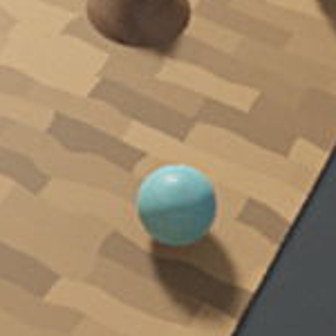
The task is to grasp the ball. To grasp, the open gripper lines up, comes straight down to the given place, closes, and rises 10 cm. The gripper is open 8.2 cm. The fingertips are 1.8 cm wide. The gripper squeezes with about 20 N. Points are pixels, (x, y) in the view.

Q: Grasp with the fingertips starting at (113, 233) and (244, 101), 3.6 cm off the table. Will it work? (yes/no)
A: no
